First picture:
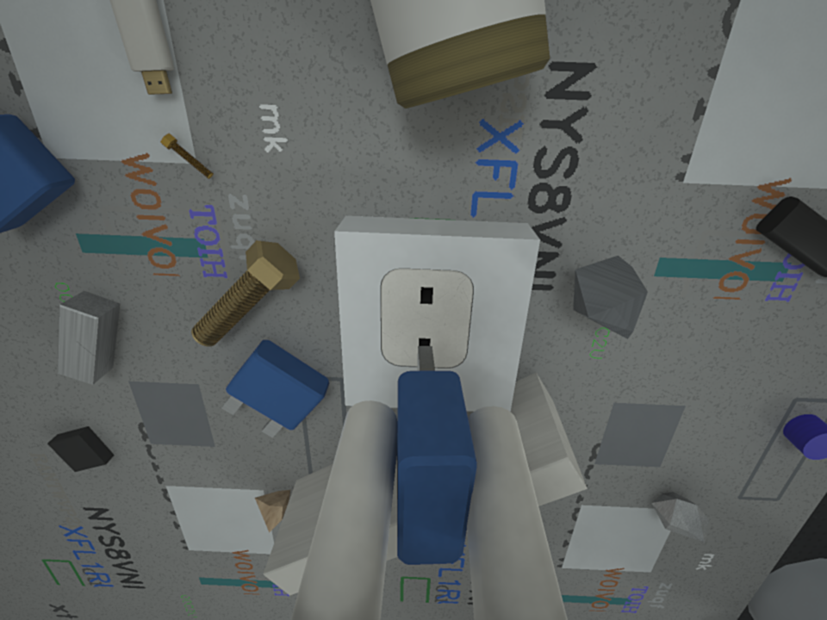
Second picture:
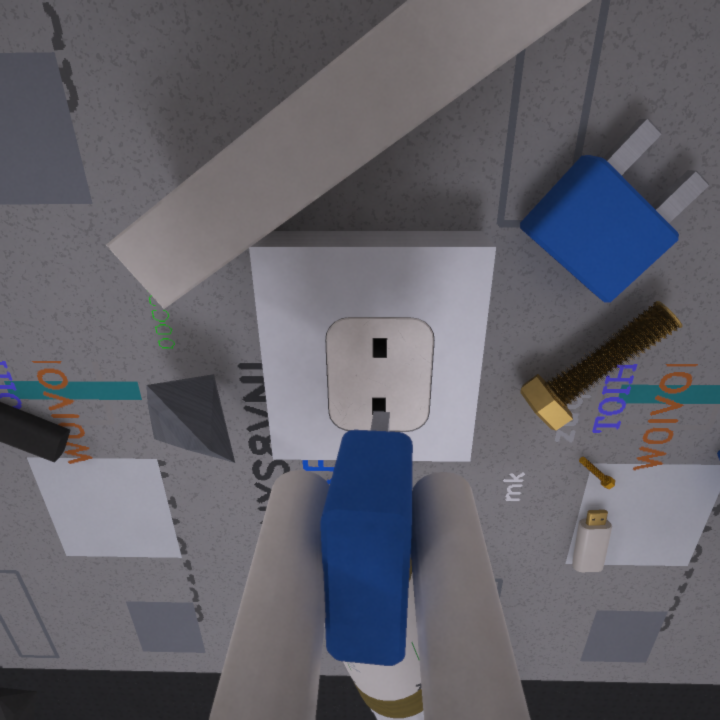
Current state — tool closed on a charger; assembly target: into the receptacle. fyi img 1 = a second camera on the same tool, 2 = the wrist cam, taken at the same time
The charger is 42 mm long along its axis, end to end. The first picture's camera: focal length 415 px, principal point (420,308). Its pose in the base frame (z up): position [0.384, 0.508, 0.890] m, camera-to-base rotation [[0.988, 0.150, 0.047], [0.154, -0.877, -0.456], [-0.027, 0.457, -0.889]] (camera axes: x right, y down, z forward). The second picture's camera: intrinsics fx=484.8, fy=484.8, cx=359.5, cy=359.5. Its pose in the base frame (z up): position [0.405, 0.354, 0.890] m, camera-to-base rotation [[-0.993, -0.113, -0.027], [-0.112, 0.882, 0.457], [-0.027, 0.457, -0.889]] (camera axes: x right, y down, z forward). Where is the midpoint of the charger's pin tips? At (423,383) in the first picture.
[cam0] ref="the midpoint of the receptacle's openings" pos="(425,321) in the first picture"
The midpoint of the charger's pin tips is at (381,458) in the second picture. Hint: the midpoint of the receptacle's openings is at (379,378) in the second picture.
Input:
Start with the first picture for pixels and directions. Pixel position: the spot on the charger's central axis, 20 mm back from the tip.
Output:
(427,436)

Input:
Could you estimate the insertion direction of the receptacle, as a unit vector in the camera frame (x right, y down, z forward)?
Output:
[0.03, -0.46, 0.89]

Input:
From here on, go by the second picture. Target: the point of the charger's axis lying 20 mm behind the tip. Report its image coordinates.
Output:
(374,512)

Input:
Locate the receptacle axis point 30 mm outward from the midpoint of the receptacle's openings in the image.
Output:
(380,431)

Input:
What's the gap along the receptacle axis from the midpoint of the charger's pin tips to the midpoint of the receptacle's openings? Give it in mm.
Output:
40.3 mm

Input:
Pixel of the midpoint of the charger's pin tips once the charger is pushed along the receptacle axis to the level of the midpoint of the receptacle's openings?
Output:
(379,381)

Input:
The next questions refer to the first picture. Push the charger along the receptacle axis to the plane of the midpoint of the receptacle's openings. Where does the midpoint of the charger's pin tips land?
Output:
(425,318)

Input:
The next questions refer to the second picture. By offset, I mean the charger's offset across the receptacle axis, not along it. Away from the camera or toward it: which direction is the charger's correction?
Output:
Toward the camera.

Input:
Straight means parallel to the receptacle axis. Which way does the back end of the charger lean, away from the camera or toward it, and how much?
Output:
Toward the camera, 4 degrees.

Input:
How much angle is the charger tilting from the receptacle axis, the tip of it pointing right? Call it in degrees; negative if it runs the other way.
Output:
4

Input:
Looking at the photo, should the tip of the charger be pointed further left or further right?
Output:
It should be pointed further left.
